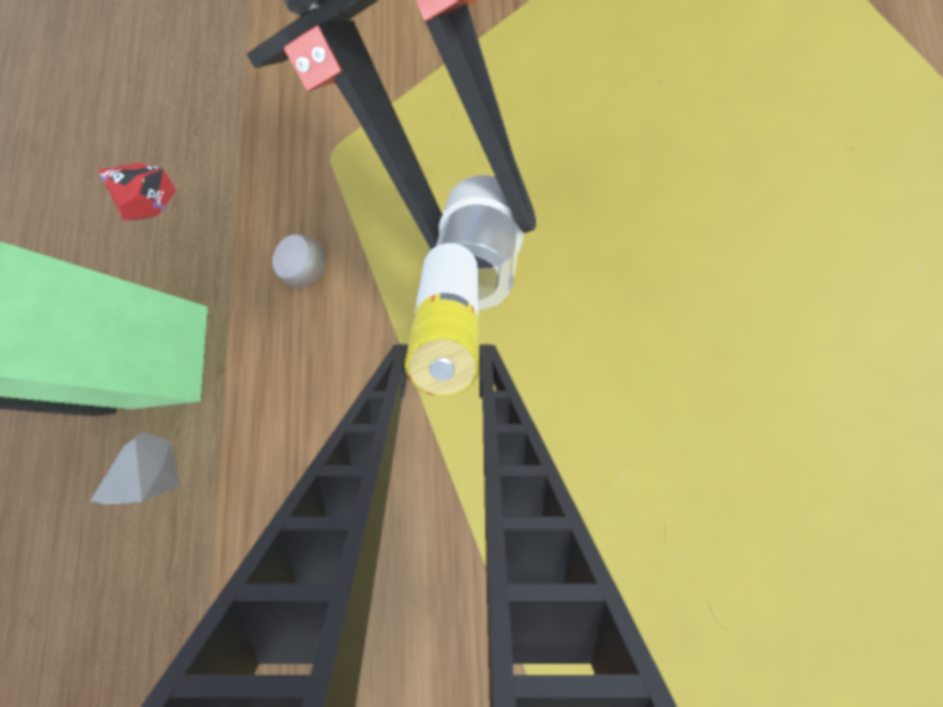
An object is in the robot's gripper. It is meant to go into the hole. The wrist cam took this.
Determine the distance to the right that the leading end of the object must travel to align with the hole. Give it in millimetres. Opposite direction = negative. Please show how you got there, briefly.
Tip at [450, 268], hole at [470, 278]
Gap along the axis ≈ 2.9 mm
Pushed straight in, it lands at [451, 264]
Its miss has a component of 22.1 px to the left
Scale that way ≈ 2.5 px/mm
Offset = 22.1 / 2.5 = 8.8 mm
Answer: 8.8
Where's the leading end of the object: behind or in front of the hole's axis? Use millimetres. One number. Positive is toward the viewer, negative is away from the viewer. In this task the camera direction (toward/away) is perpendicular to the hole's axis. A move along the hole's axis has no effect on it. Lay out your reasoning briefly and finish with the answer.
Tip at [450, 268], hole at [470, 278]
Gap along the axis ≈ 2.9 mm
Pushed straight in, it lands at [451, 264]
Its miss has a component of 9.2 px toward the viewer
Scale that way ≈ 1.95 px/mm
Offset = 9.2 / 1.95 = 4.7 mm
Answer: 4.7
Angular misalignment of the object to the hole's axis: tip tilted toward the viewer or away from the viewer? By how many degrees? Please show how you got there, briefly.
If it were straight, the object would be seen about 39° from end-on
It's seen about 24° from end-on
Its tail end leans 39 - 24 = 15° toward the viewer, so its tip points away from the viewer
Answer: Away, 15 degrees
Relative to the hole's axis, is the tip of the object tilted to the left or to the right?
Left
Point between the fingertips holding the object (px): [444, 351]
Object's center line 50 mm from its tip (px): [445, 332]
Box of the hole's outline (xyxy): [443, 255, 498, 300]
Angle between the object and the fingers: 0 degrees
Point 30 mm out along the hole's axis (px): [459, 330]
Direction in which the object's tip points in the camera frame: [0.00, -0.54, 0.84]
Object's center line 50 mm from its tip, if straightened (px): [424, 361]
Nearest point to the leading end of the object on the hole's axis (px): [469, 283]
